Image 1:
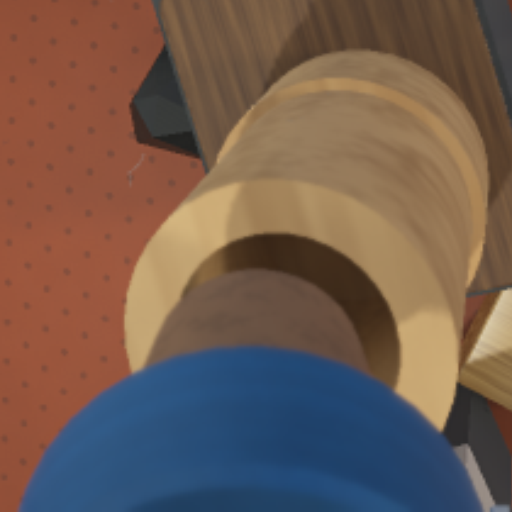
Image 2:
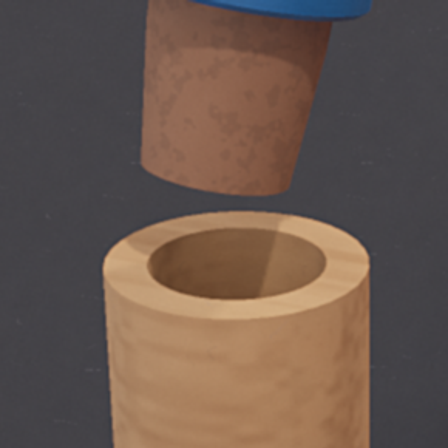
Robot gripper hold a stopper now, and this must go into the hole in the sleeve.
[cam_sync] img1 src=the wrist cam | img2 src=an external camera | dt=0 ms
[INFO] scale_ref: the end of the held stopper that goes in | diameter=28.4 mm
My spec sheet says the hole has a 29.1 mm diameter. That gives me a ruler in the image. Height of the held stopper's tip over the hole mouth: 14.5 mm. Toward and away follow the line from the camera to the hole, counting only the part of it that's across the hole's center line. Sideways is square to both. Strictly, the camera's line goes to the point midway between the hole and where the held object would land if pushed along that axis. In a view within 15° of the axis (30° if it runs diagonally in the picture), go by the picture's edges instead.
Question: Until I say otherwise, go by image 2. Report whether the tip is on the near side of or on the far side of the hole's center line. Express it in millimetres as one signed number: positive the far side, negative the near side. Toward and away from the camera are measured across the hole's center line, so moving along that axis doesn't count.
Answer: 2.9
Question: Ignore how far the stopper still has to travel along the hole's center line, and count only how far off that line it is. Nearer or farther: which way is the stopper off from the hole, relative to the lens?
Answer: Farther
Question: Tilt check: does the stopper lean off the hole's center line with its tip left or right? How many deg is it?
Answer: left, 10°
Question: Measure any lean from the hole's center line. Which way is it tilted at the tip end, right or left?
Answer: left
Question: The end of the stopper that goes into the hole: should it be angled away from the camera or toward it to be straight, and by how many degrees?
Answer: Away from the camera, 8°
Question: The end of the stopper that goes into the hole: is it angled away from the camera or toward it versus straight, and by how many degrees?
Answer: Toward the camera, 8°
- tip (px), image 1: (257, 370)
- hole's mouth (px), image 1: (284, 344)
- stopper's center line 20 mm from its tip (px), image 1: (253, 486)
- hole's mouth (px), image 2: (237, 262)
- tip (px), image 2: (215, 173)
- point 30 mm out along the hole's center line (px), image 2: (231, 87)
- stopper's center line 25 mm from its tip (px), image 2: (239, 20)
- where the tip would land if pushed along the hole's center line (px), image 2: (218, 255)
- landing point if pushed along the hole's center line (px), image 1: (284, 313)
